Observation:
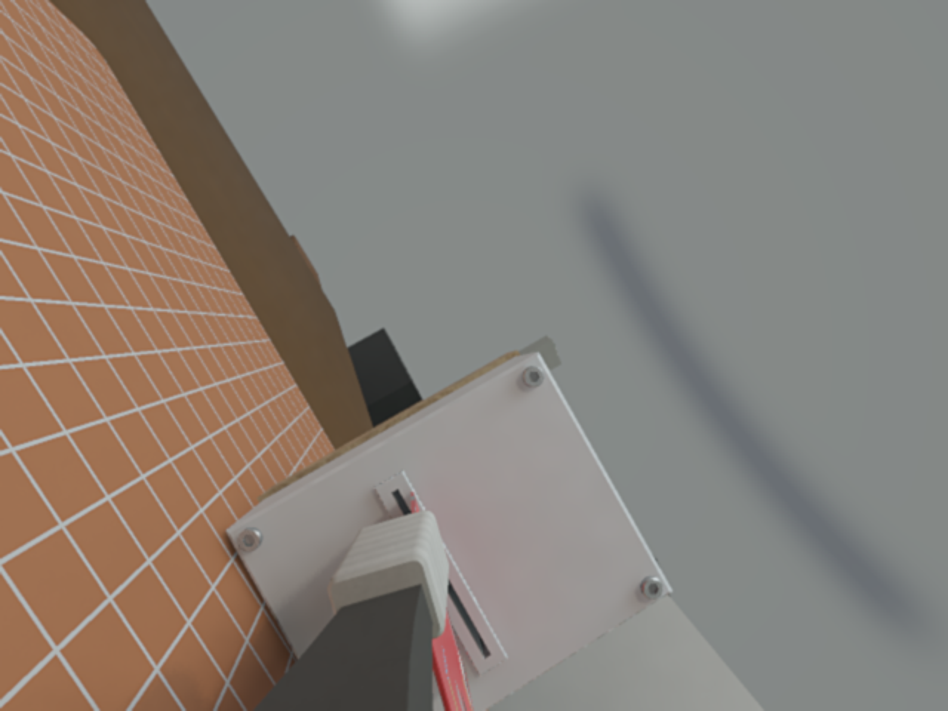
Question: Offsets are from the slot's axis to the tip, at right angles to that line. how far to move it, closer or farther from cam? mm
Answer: closer, 2.0 mm
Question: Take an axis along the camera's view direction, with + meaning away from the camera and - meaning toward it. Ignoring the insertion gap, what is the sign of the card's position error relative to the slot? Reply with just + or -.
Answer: +
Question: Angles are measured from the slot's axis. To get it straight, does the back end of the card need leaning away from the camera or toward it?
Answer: Away from the camera
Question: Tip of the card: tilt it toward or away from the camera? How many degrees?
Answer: Toward, 1.7°
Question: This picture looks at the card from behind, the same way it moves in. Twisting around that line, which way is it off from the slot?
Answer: Clockwise.
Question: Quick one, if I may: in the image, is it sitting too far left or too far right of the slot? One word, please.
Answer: left
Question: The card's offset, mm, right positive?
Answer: -1.2 mm
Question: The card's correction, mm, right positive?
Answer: 1.2 mm
